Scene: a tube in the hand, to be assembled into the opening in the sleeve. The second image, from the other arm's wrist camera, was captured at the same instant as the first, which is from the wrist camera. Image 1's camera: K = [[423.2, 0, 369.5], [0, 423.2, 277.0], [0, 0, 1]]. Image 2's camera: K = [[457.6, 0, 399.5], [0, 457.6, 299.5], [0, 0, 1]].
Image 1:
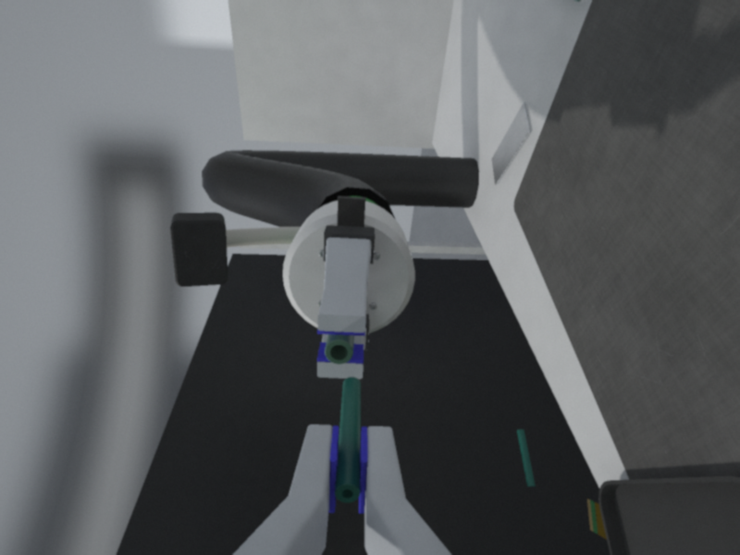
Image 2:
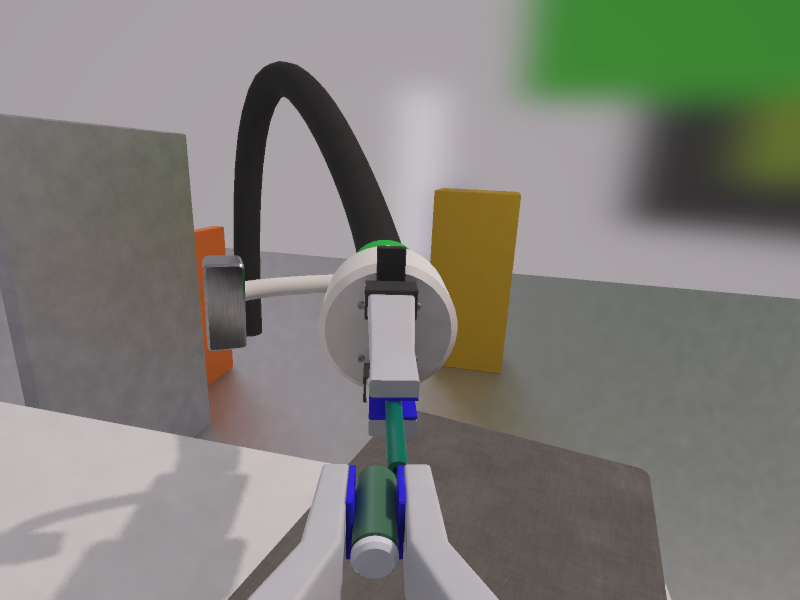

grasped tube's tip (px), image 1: (351,384)
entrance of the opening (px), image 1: (338,352)
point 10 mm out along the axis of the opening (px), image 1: (337,365)
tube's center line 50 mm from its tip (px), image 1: (348,478)
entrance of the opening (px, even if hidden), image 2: (376,480)
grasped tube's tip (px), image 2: (397,470)
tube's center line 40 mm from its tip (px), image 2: (393,407)
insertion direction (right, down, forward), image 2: [0.03, 0.34, -0.94]
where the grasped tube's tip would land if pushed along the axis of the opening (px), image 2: (399,497)
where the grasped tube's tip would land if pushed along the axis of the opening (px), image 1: (352,367)

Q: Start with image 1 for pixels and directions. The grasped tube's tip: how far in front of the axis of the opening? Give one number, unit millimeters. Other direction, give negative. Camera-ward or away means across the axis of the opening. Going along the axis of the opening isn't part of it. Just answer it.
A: -7.1

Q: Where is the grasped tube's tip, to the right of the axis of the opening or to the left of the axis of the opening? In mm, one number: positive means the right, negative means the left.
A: +6.8

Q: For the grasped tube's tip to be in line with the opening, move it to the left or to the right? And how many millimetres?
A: left, 6.8 mm

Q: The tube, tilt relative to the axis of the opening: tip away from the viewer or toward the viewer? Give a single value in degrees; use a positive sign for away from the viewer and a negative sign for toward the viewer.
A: +1.0

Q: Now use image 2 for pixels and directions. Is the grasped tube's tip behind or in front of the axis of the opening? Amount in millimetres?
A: behind, 6.7 mm

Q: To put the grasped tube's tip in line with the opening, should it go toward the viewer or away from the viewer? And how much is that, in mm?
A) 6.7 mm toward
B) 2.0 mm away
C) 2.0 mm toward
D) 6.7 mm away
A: A
